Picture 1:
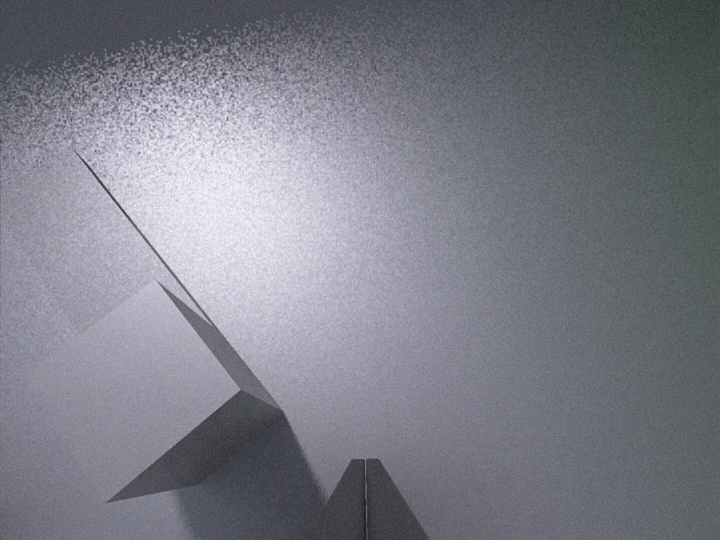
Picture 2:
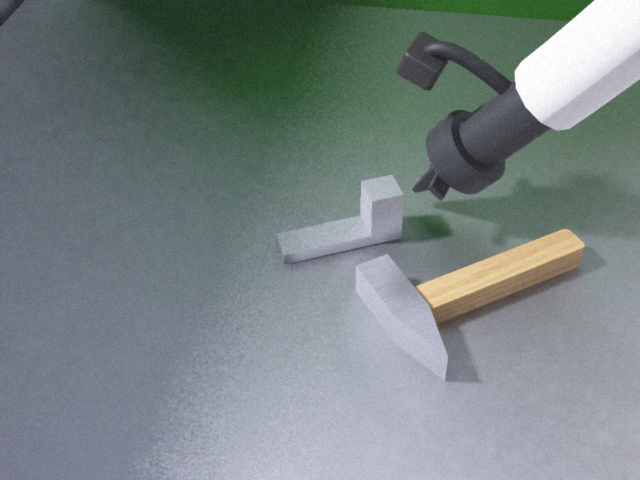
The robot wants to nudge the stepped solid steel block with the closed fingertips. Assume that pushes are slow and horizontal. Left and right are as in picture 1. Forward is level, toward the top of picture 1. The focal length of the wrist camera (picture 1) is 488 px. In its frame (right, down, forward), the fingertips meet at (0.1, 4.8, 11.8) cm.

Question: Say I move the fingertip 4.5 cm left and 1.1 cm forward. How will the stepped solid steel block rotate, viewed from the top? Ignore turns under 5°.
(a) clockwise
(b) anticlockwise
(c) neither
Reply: a
